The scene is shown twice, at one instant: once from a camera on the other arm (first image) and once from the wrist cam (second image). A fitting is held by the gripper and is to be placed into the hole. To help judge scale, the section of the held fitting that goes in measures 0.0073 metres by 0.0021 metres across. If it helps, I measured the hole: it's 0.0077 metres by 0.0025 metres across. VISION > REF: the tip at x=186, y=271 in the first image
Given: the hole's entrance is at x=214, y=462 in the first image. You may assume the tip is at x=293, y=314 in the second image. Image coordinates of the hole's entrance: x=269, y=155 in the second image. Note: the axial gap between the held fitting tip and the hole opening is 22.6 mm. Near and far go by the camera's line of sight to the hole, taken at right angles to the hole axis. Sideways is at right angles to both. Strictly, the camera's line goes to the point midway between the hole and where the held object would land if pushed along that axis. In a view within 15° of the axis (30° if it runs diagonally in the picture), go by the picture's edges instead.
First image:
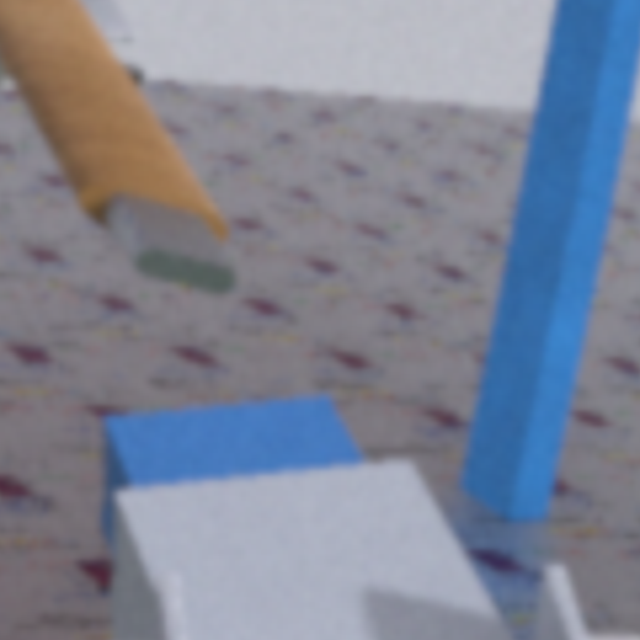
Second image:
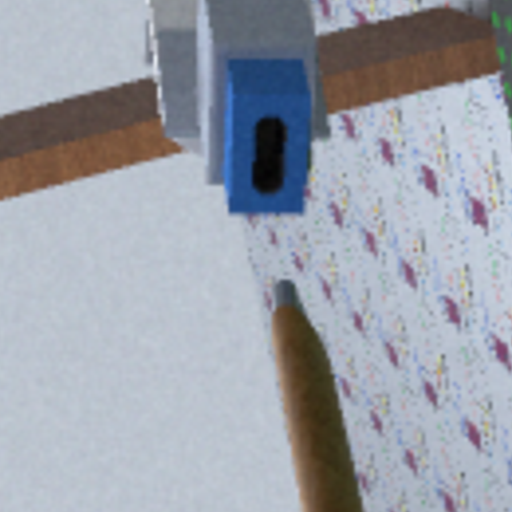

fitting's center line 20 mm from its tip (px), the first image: x=108, y=140
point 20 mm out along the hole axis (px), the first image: x=133, y=291
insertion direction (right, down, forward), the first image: [0.20, 0.56, -0.80]
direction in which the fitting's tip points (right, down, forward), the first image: [0.23, 0.55, -0.80]
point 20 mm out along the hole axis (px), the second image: x=288, y=256
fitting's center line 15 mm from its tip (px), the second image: x=312, y=406
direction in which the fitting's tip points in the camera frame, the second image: [-0.02, -0.56, 0.83]
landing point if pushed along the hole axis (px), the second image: x=271, y=194
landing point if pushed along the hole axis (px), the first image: x=285, y=461

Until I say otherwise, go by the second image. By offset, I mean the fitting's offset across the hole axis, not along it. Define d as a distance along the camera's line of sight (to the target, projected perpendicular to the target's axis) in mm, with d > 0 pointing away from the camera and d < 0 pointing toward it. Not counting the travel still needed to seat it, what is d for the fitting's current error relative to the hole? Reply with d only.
4.0

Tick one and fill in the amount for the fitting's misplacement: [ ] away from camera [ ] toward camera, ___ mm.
Away from camera, 4.0 mm

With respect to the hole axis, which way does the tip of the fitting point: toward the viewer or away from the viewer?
away

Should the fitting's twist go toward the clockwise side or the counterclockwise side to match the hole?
clockwise

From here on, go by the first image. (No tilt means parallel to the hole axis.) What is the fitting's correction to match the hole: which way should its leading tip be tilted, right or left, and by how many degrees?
Left, 2 degrees
